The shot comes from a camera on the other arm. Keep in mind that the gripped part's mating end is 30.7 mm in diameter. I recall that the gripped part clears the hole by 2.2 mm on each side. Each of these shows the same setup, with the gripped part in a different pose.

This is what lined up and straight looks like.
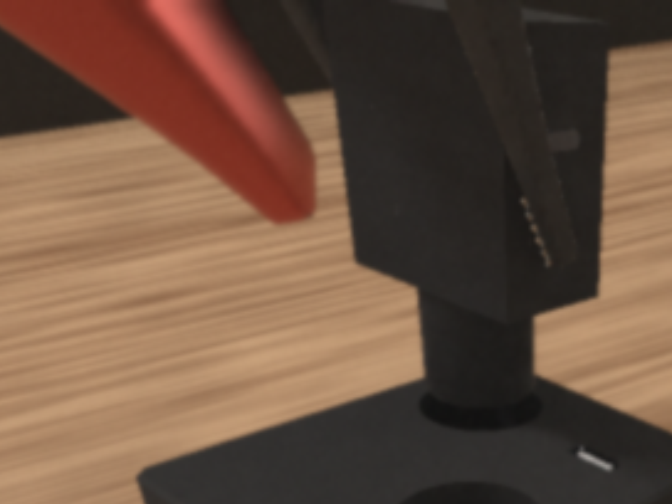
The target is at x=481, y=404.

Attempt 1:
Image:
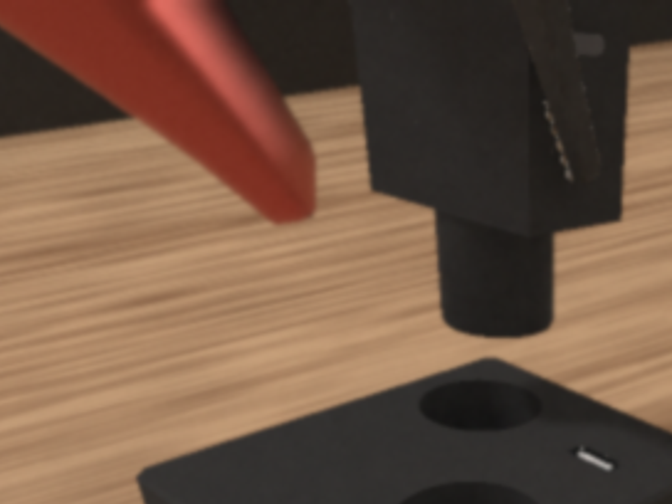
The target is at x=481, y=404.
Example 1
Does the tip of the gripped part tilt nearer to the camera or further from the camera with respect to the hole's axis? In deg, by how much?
Nearer, 2°

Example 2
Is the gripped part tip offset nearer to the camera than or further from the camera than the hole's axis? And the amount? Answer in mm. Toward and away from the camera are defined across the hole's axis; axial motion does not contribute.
Further, 3 mm

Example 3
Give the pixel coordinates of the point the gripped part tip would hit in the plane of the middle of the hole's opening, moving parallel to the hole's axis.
x=500, y=399

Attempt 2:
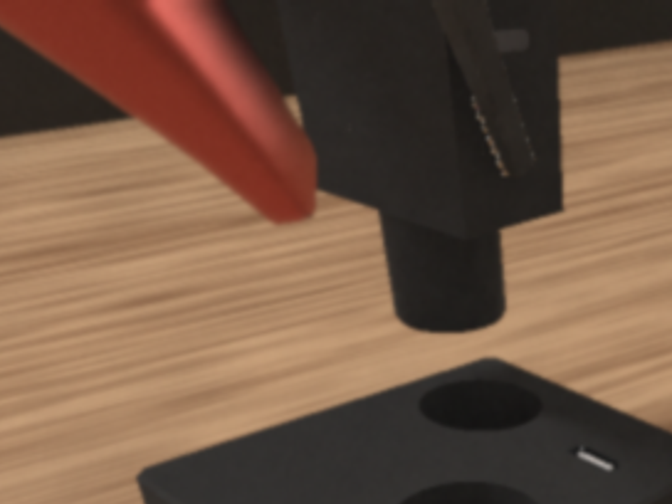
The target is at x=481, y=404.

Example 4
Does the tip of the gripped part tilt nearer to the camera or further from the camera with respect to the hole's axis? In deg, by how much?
Further, 2°

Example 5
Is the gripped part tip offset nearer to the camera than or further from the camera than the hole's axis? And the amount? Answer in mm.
Further, 10 mm

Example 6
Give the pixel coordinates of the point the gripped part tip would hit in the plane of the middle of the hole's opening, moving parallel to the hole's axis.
x=456, y=390

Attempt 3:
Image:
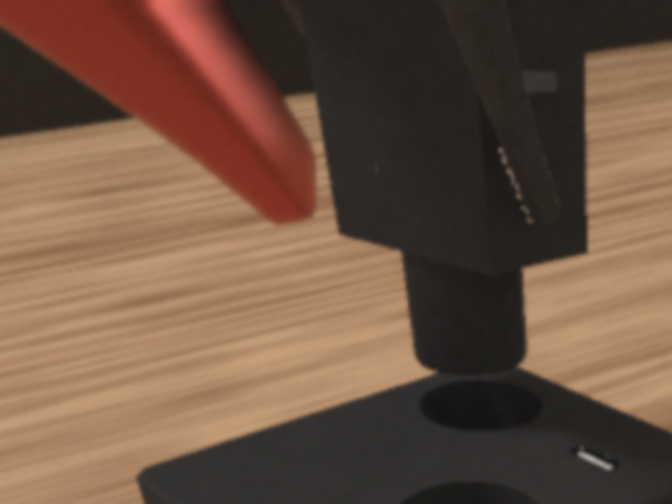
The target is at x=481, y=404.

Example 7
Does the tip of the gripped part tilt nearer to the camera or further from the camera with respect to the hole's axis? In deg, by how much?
Nearer, 3°

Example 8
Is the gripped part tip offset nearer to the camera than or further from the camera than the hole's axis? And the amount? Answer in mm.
Nearer, 2 mm

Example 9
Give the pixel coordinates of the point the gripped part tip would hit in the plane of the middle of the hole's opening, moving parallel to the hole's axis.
x=474, y=406

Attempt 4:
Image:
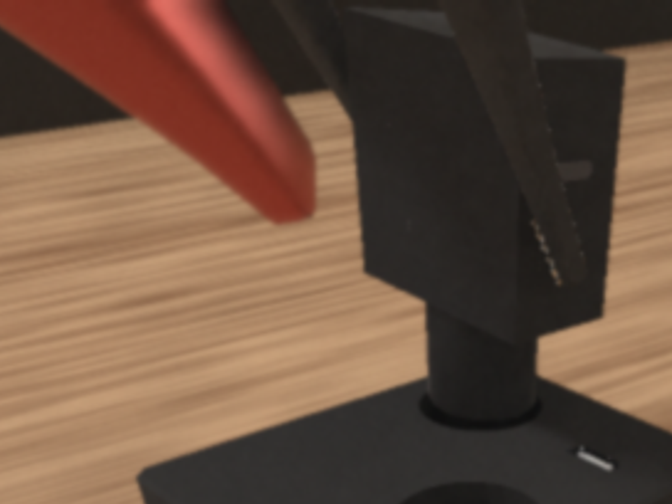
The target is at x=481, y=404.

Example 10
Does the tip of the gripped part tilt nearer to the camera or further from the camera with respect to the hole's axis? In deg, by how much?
Further, 1°

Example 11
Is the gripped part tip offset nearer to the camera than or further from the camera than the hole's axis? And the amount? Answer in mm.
Further, 3 mm

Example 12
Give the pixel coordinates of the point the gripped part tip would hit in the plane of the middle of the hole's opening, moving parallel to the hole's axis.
x=482, y=400

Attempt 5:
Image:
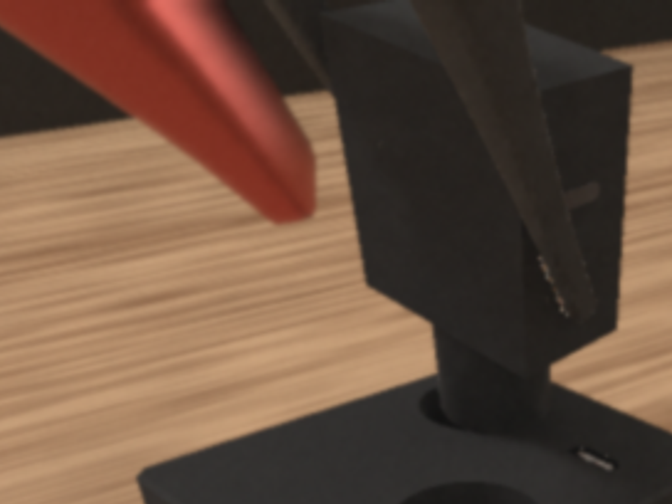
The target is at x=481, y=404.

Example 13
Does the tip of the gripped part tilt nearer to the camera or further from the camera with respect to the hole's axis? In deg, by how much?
Further, 10°

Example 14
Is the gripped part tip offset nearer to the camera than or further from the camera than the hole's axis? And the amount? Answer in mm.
Nearer, 6 mm

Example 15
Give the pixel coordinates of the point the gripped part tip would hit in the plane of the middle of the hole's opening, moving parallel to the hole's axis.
x=496, y=413

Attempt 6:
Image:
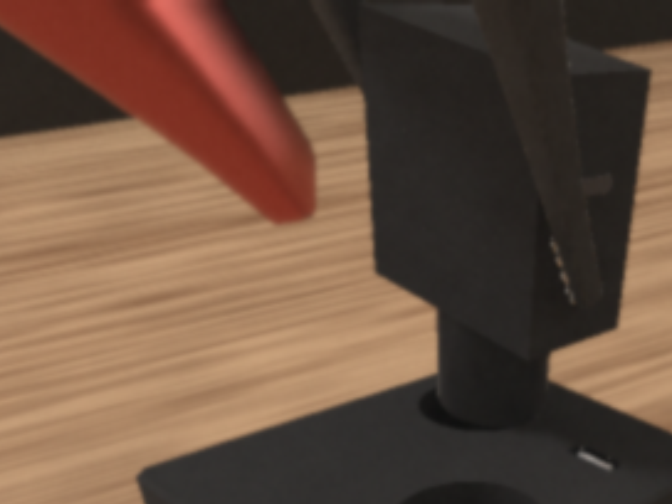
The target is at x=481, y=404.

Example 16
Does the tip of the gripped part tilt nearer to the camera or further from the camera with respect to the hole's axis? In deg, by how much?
Further, 5°

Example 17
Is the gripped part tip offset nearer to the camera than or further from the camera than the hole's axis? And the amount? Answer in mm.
Nearer, 1 mm

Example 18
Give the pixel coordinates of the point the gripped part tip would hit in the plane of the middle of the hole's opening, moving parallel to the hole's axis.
x=493, y=405

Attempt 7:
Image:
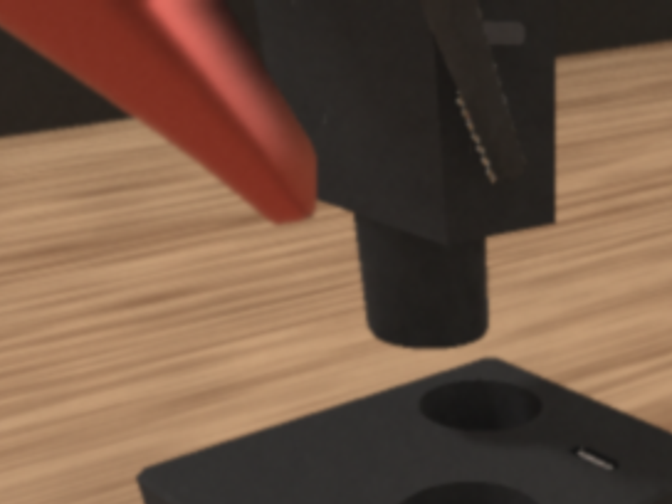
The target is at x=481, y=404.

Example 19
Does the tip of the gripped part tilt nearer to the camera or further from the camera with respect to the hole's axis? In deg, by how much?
0°

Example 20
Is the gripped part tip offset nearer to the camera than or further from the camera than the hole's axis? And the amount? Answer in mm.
Nearer, 10 mm

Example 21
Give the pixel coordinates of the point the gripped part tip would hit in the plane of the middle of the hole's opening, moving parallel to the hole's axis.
x=436, y=419
